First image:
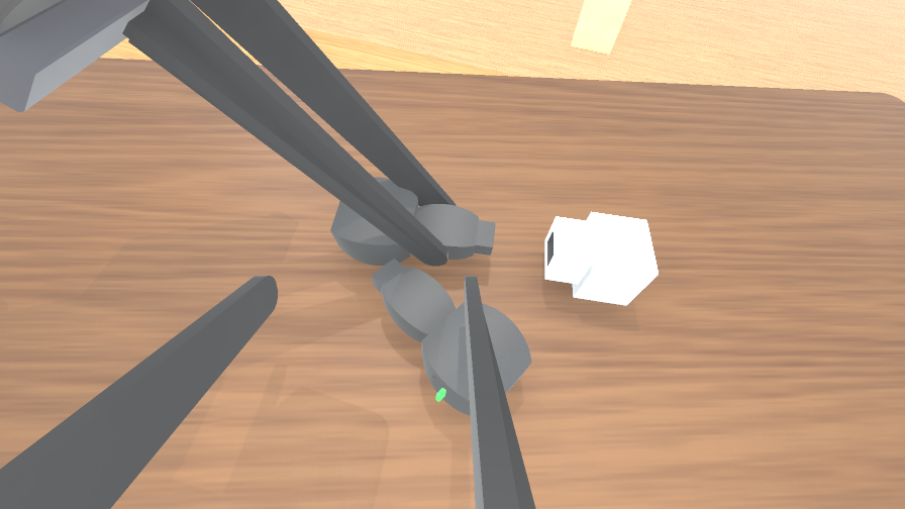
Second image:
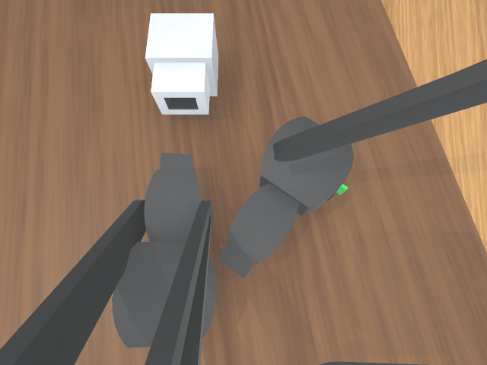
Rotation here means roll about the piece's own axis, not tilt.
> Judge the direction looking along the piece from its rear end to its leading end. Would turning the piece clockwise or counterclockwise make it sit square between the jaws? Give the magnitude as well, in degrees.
counterclockwise, 10°
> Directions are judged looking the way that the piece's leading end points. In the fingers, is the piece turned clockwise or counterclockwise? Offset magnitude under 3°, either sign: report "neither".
clockwise
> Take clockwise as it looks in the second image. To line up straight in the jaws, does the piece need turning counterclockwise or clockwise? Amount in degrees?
counterclockwise, 10°
